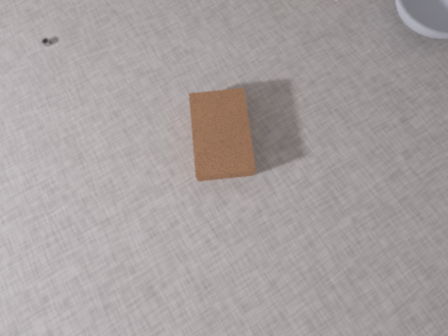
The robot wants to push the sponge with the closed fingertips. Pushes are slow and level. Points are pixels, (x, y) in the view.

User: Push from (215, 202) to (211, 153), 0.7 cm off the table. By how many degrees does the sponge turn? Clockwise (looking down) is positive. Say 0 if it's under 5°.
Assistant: 9
